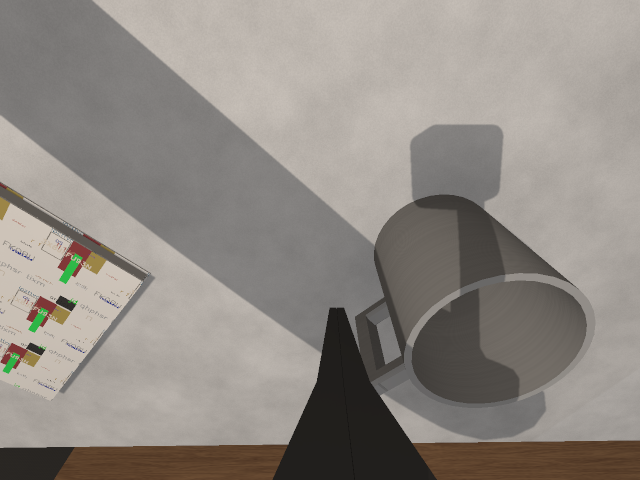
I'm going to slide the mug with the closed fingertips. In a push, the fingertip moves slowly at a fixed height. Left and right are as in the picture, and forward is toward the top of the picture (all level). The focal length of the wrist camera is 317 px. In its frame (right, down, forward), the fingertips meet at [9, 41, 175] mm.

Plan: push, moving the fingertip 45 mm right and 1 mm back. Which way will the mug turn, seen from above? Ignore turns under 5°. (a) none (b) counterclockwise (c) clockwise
a
